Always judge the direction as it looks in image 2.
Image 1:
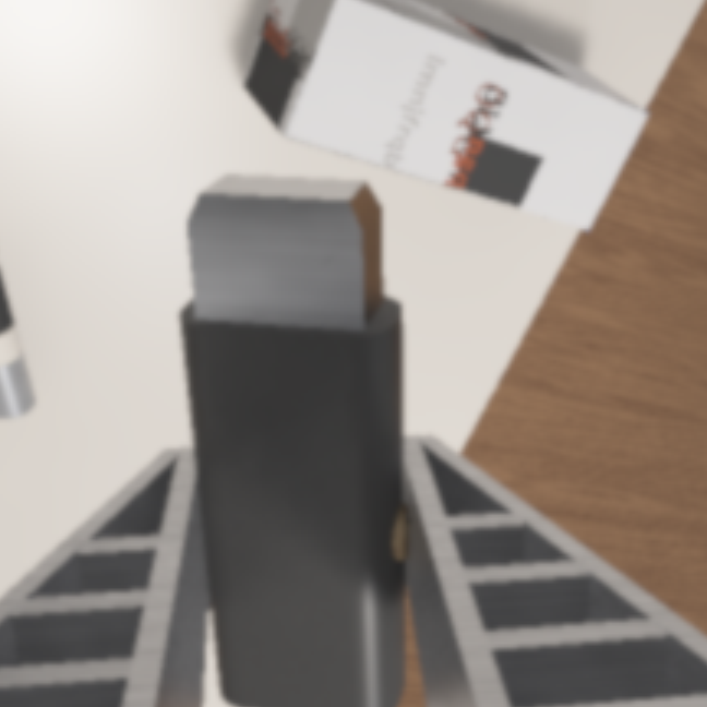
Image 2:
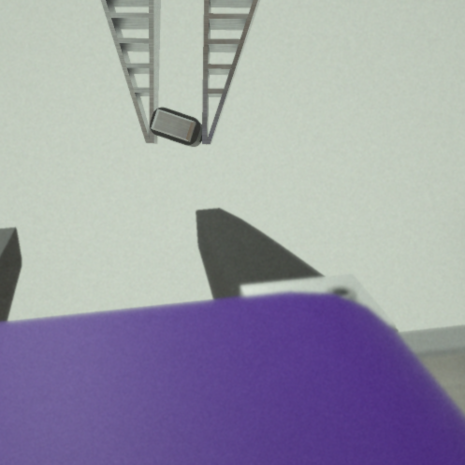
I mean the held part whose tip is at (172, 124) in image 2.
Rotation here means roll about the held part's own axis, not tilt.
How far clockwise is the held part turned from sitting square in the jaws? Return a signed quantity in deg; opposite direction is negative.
18
